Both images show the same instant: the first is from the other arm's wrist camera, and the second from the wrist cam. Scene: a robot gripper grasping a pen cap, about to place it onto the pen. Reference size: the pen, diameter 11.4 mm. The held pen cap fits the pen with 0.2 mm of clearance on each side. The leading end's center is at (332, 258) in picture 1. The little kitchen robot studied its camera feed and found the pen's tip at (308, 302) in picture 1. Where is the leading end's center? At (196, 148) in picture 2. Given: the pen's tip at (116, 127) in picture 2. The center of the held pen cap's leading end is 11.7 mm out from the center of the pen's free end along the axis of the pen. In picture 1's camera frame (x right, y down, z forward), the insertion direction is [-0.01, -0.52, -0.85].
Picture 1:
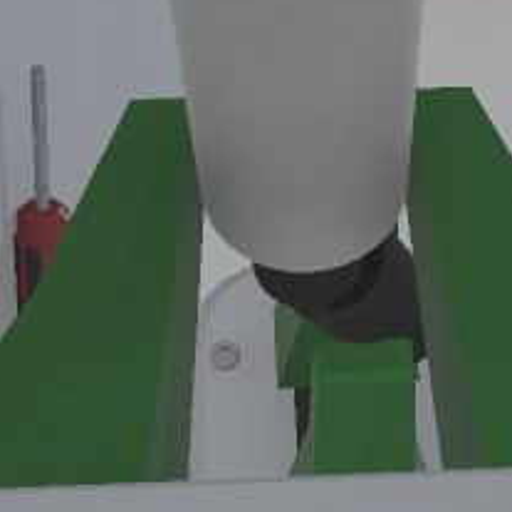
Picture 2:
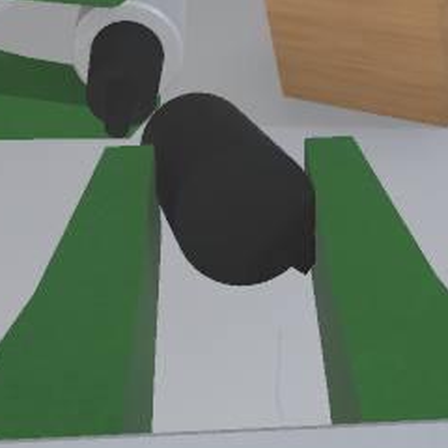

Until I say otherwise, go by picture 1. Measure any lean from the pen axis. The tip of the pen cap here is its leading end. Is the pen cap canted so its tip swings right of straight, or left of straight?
Left
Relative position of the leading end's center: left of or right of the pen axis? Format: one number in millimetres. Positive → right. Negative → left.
2.6
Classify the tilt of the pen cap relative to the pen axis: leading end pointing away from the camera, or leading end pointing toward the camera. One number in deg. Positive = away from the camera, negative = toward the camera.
-12
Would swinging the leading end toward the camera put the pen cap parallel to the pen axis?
no
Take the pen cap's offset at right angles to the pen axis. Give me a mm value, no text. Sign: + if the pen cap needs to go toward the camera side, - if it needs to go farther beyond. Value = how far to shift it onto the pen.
11.2
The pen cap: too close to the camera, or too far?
Too far
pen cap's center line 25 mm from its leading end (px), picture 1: (385, 308)
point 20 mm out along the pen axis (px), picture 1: (311, 381)
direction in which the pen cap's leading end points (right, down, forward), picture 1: [-0.29, -0.31, -0.90]
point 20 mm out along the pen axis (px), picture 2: (105, 210)
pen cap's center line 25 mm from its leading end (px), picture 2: (237, 205)
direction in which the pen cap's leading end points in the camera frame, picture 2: [-0.21, -0.28, 0.94]
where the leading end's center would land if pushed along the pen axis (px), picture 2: (197, 104)
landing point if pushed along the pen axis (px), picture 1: (332, 205)
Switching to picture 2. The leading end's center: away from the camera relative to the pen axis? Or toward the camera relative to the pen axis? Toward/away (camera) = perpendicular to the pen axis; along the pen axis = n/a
toward
